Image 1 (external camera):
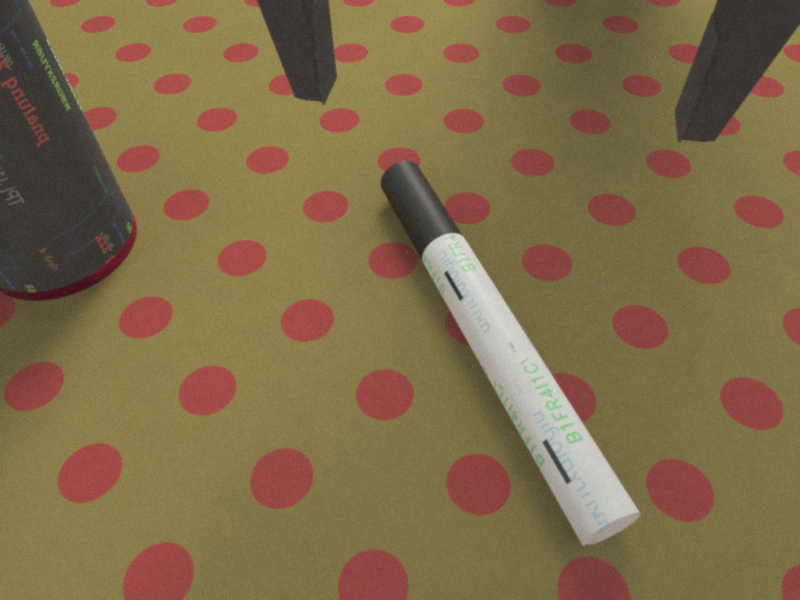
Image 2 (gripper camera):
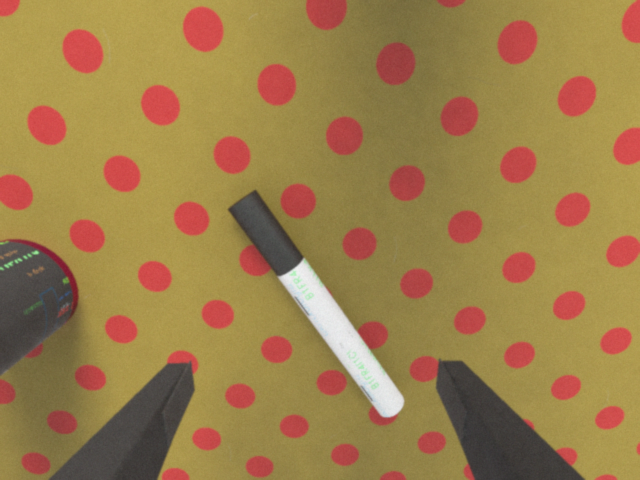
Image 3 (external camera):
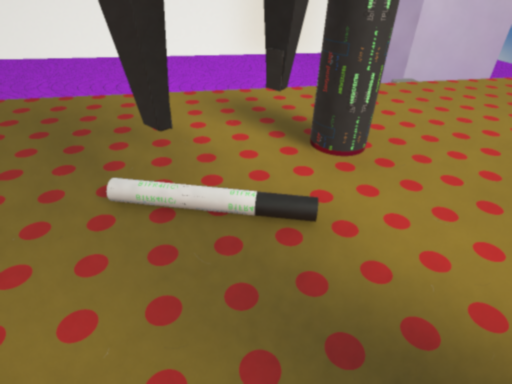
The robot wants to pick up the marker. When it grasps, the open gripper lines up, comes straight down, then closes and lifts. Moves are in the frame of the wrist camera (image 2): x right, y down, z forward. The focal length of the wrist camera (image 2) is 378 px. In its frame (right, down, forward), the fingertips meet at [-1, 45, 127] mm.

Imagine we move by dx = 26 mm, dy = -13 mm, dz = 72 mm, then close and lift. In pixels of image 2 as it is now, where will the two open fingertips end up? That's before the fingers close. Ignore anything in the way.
[288, 301] and [444, 300]

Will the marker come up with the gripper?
Yes

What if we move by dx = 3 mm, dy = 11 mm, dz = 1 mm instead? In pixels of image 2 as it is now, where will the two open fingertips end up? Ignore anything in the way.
[202, 408] and [443, 406]

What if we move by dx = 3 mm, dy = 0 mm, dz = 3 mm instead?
[206, 371] and [443, 370]

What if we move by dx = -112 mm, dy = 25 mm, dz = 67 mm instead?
[19, 376] and [179, 375]

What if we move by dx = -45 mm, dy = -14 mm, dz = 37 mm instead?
[118, 313] and [307, 312]

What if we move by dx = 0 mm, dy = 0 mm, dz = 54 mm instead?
[231, 334] and [402, 333]

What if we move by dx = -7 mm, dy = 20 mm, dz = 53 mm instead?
[216, 376] and [388, 375]

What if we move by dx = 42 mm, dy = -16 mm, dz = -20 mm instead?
[319, 345] and [607, 343]

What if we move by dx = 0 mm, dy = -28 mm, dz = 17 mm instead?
[208, 286] and [423, 285]
